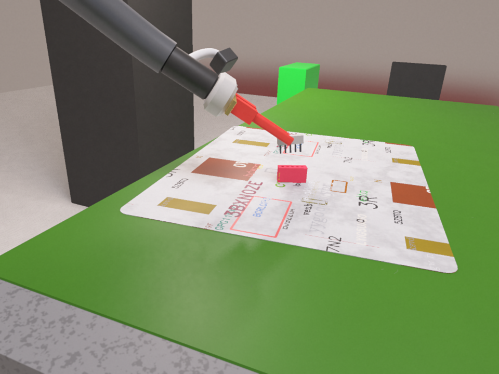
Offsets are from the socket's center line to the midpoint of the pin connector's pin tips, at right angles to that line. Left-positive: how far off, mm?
5.2 mm
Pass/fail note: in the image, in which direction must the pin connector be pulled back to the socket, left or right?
Right
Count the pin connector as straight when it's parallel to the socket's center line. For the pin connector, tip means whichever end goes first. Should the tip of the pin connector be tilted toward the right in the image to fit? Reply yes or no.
no
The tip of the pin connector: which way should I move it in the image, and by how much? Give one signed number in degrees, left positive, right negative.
5.9°
